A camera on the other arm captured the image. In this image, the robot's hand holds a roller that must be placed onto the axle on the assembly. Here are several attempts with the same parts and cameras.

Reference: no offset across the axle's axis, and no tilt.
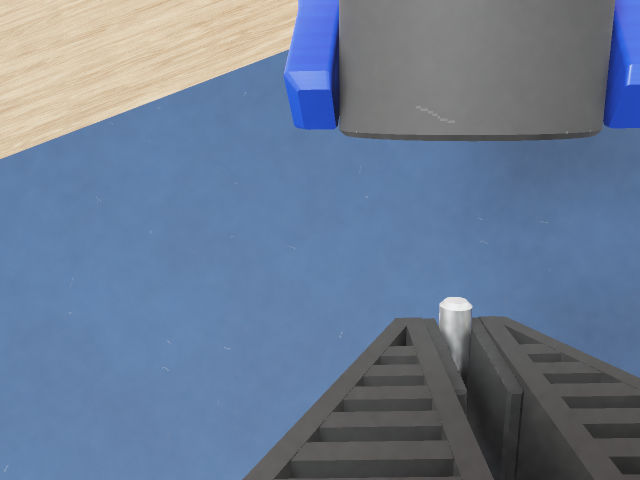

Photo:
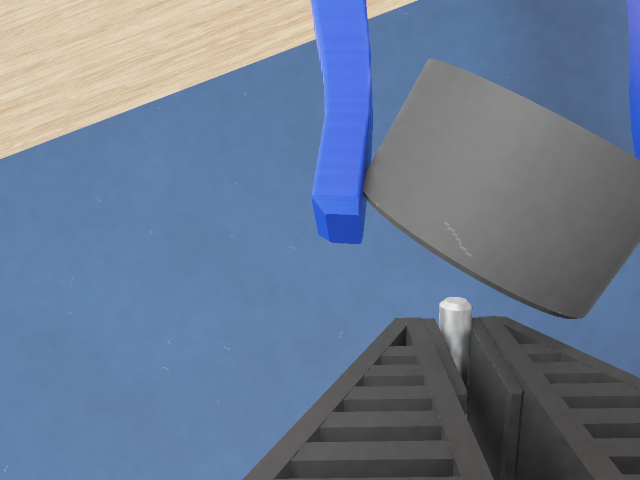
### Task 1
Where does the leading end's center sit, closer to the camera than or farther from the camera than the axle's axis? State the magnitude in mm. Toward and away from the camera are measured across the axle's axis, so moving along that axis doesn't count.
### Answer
closer, 4.2 mm
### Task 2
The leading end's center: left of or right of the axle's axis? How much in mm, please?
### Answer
right, 1.3 mm
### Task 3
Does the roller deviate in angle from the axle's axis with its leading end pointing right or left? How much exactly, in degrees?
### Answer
left, 28 deg
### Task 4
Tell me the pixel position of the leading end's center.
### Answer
(467, 246)

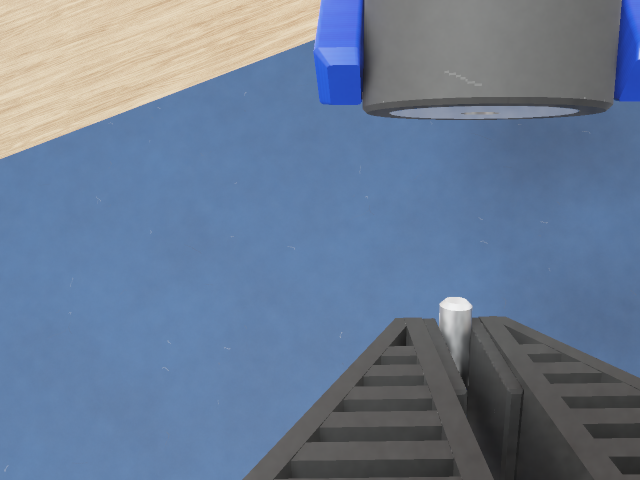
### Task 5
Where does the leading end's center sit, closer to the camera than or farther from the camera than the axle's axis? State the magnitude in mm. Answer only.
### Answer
farther, 6.5 mm
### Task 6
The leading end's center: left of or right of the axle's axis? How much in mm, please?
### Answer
right, 2.4 mm
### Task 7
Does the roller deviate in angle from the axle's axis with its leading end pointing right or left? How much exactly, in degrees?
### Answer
0 deg
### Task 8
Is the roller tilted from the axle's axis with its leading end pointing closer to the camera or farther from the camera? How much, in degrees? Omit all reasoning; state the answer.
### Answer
closer, 5 deg
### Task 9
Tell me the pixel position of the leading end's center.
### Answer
(480, 113)

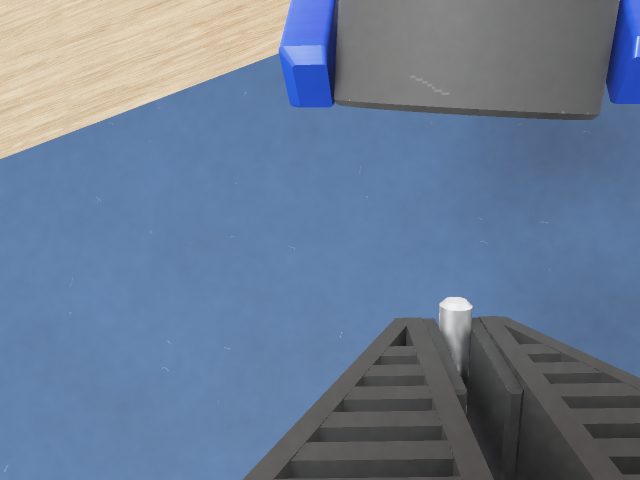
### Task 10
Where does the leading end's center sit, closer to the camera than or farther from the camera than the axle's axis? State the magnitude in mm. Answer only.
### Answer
closer, 1.4 mm
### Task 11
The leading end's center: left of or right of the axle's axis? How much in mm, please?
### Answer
left, 0.8 mm
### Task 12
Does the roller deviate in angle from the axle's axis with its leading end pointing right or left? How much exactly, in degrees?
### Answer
left, 4 deg
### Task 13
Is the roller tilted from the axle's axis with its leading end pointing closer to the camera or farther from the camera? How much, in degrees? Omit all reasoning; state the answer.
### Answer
0 deg
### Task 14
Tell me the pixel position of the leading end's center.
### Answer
(459, 111)

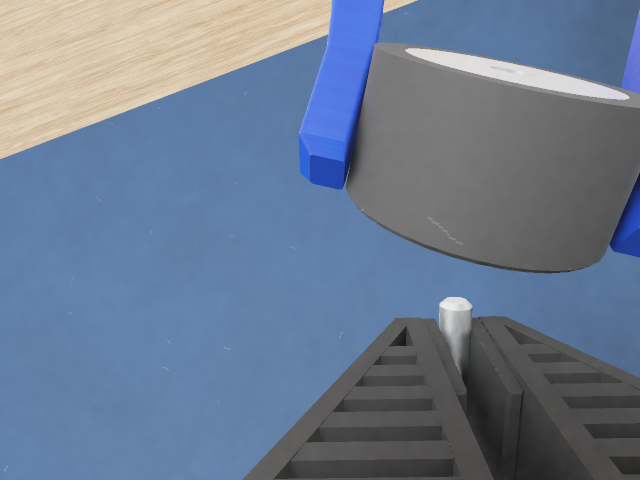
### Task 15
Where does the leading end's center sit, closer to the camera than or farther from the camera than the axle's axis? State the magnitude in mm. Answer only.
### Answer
closer, 4.6 mm
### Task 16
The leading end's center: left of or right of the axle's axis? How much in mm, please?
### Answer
right, 1.4 mm
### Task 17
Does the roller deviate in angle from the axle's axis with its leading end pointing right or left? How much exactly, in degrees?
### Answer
left, 13 deg
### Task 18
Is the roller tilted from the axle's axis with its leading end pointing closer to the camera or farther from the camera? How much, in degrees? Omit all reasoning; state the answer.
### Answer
farther, 8 deg
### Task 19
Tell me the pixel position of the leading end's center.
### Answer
(469, 213)

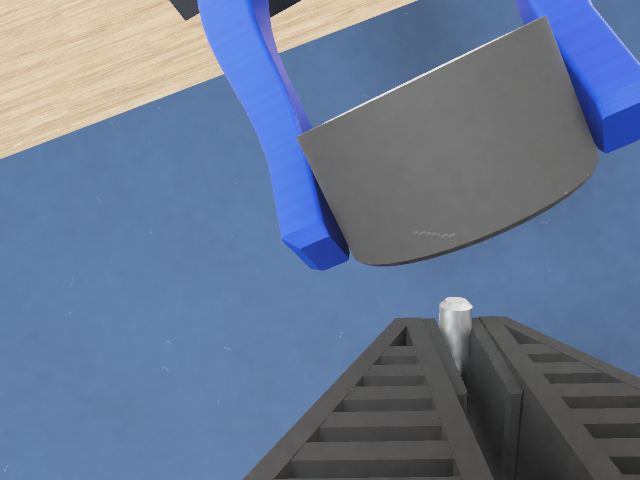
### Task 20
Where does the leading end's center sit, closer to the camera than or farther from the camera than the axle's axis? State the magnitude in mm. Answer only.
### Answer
closer, 3.0 mm
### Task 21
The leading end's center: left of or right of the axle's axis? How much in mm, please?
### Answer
right, 1.3 mm
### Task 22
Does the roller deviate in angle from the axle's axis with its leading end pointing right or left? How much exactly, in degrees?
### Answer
right, 24 deg
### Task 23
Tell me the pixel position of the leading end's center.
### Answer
(468, 208)

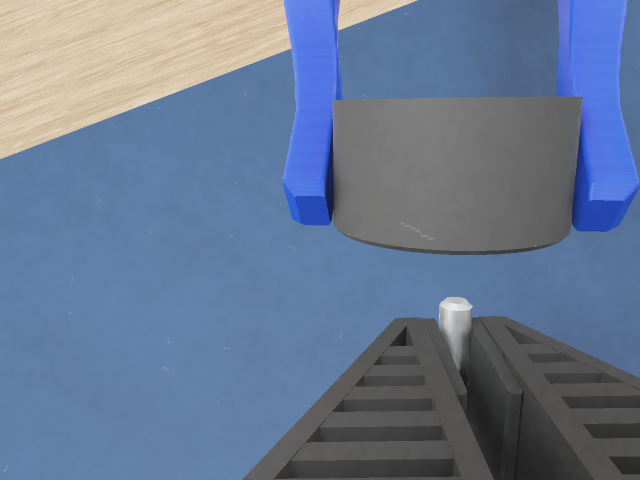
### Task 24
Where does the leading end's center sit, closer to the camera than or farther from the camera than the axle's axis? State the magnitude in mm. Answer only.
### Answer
farther, 4.7 mm
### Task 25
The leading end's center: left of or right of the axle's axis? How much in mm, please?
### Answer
left, 2.1 mm
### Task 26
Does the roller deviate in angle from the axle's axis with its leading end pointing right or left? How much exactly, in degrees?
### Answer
0 deg
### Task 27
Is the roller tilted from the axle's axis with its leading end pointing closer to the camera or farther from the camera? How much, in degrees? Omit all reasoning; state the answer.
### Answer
0 deg
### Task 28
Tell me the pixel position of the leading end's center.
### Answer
(446, 227)

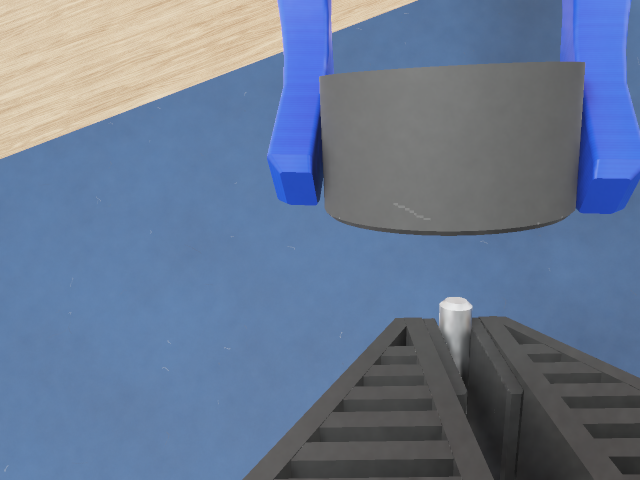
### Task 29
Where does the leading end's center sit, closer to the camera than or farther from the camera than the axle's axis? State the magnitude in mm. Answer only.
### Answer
farther, 0.1 mm
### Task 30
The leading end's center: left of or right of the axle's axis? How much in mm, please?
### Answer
left, 2.5 mm
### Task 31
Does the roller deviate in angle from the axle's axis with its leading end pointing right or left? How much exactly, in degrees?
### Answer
right, 2 deg
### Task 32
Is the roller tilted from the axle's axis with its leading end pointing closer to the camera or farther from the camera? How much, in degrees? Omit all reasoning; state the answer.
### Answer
farther, 1 deg
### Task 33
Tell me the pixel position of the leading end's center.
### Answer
(444, 207)
